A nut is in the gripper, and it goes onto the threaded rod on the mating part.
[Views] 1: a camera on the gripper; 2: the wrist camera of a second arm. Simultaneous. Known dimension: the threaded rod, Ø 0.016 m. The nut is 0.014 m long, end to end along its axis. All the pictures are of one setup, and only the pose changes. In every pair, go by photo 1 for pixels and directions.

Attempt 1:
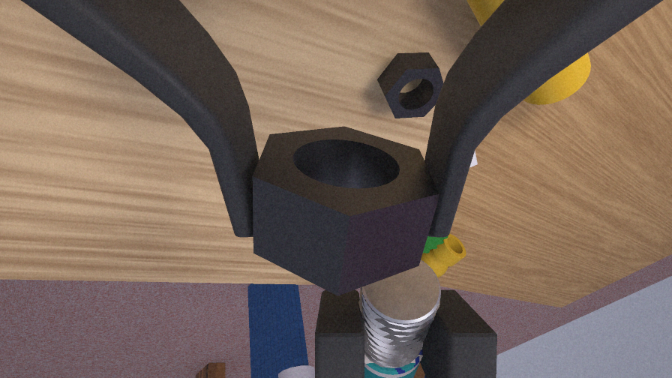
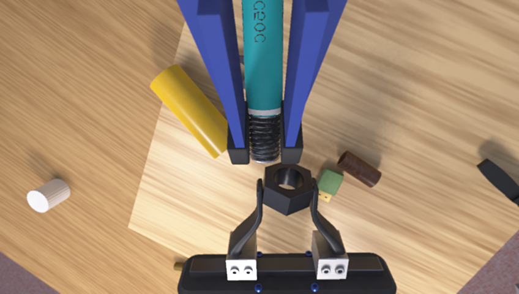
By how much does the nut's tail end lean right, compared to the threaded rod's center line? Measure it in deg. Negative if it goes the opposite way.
4
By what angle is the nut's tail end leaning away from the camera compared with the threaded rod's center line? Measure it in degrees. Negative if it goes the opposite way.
16
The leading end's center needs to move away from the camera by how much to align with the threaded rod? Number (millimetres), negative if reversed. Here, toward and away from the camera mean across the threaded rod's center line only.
-0.5
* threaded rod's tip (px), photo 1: [401, 284]

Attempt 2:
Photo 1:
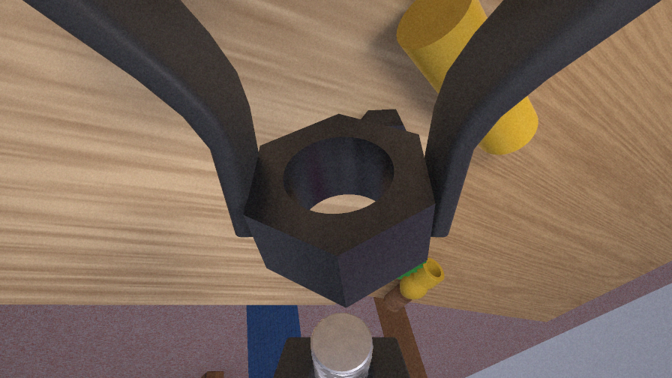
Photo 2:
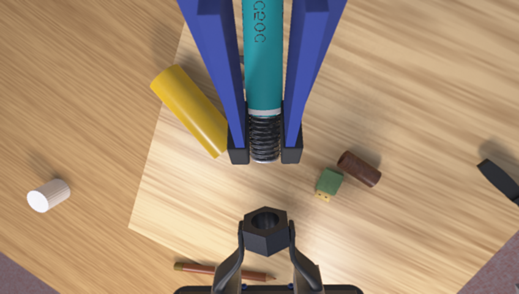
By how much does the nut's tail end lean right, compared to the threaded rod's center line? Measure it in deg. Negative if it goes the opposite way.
-5
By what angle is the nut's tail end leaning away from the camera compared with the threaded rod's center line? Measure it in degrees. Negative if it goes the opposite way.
-1
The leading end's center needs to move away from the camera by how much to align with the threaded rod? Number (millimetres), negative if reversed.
-2.3
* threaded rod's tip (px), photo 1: [341, 340]

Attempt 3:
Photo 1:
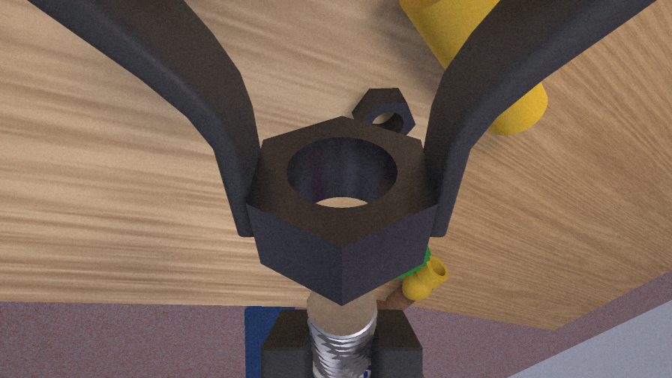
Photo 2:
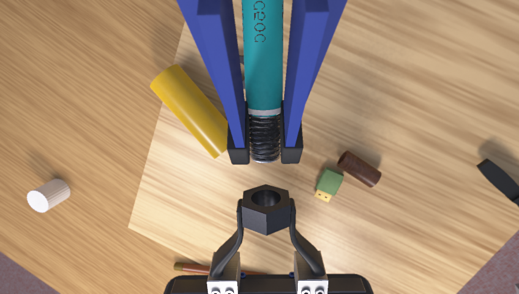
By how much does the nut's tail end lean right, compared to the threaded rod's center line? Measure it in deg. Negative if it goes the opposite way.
0
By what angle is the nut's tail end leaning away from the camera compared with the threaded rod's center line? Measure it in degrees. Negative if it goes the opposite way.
0
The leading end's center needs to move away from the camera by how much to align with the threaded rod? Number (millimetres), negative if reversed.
0.0
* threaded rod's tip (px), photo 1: [341, 304]

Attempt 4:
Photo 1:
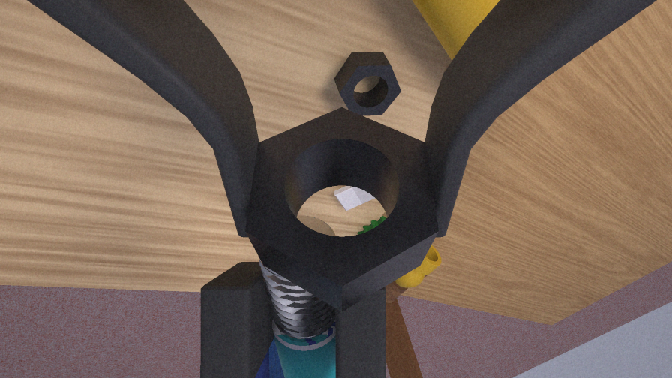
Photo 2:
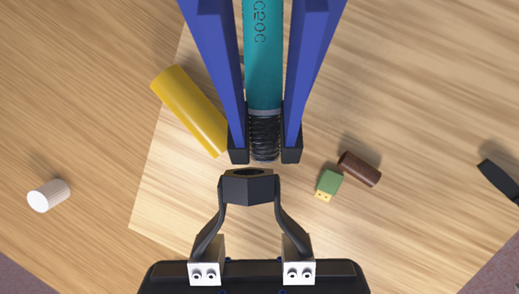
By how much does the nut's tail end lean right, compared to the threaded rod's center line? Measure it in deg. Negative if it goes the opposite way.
-2
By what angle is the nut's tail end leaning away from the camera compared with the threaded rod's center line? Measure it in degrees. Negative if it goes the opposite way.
-17
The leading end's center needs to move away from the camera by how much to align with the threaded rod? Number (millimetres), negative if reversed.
3.0
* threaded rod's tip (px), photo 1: [297, 242]

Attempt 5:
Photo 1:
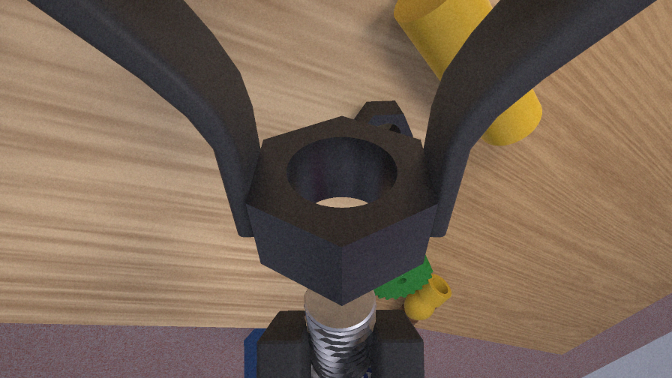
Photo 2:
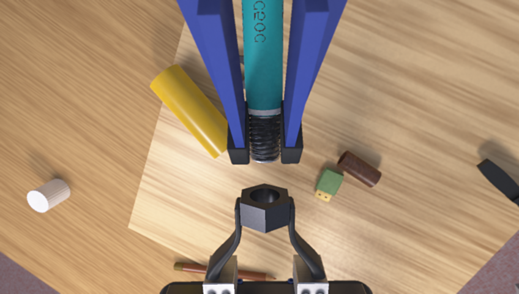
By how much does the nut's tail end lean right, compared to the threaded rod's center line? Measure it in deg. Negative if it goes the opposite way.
0
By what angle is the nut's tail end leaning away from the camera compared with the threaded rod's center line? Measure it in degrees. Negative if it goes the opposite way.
-4
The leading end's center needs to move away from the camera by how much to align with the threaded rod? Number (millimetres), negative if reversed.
1.7
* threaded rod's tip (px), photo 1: [339, 297]
